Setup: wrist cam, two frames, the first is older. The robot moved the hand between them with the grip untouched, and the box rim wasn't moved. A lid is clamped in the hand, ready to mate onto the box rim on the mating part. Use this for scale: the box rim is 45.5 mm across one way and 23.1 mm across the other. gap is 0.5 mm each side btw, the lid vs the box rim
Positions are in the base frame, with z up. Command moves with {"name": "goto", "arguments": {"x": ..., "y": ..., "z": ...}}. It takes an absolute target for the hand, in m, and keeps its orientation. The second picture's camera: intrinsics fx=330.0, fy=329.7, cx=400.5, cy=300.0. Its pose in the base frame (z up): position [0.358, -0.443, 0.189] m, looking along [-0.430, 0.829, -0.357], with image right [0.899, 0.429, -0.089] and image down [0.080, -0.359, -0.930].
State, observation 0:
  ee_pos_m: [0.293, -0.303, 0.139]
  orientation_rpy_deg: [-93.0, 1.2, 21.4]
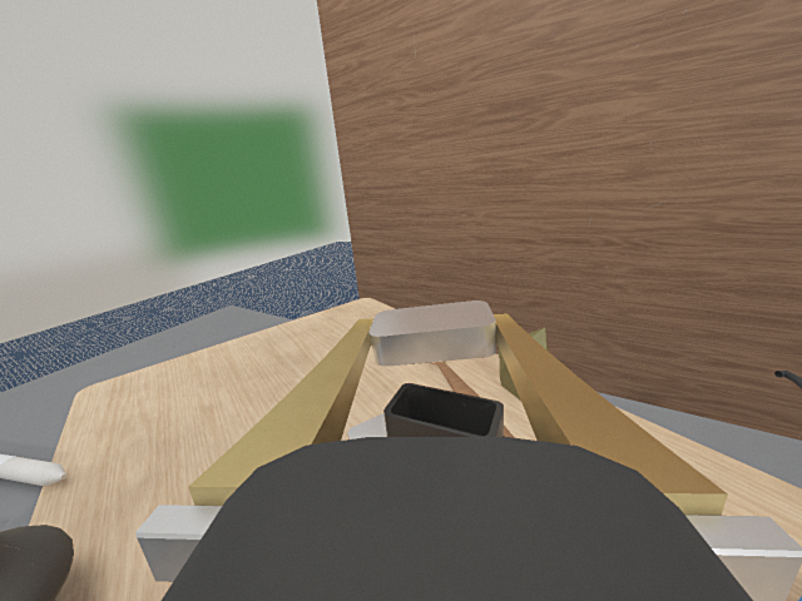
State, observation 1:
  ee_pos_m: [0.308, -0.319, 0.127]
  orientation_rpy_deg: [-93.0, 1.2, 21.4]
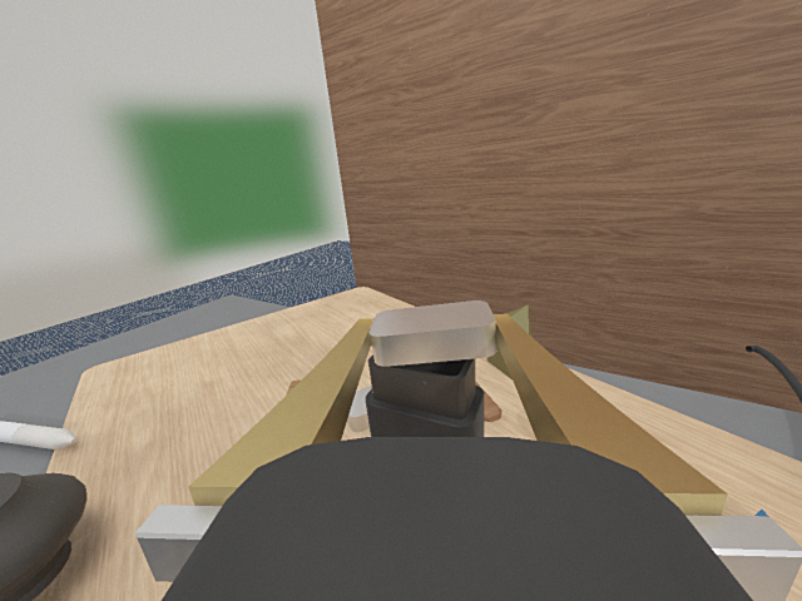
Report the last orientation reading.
[-93.0, 1.2, 21.4]

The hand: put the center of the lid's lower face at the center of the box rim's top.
{"name": "goto", "arguments": {"x": 0.301, "y": -0.319, "z": 0.120}}

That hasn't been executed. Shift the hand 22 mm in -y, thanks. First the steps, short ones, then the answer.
Now at [0.308, -0.319, 0.127]
Move by [0.000, -0.022, 0.000]
x: 0.308 + 0.000 = 0.308
y: -0.319 - 0.022 = -0.341
z: 0.127 + 0.000 = 0.127
Final answer: {"name": "goto", "arguments": {"x": 0.308, "y": -0.341, "z": 0.127}}
